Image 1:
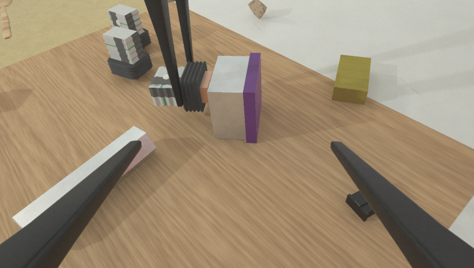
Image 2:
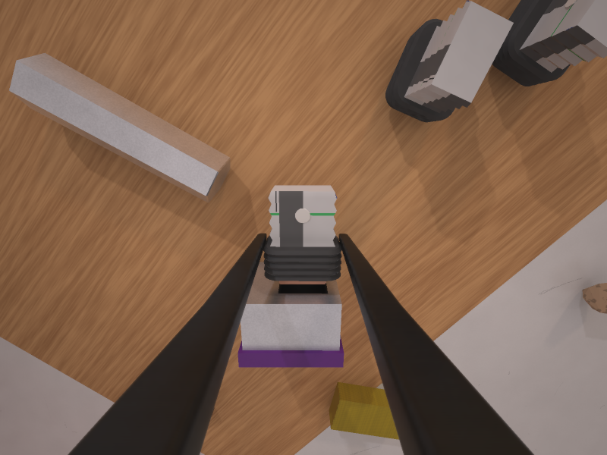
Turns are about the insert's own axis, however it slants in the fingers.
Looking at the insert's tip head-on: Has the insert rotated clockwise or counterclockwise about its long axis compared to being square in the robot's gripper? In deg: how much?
0°

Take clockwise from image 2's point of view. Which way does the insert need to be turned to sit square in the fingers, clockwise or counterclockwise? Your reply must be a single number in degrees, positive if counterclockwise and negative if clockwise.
0
